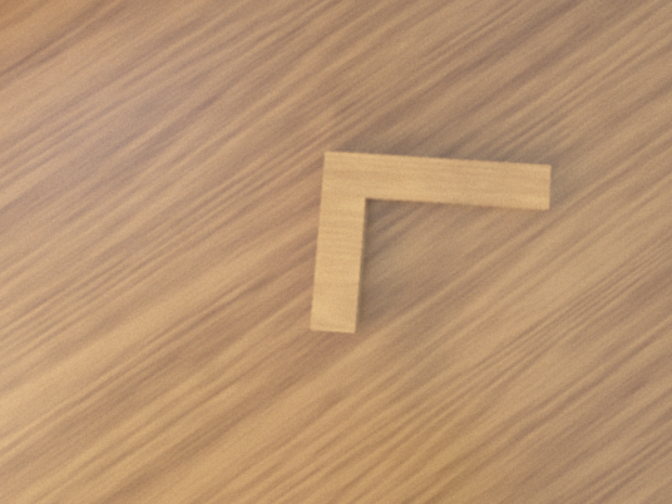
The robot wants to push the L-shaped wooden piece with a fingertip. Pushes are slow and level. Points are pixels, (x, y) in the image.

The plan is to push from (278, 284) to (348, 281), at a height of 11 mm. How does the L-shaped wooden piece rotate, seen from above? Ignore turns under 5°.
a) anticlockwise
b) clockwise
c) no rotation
a
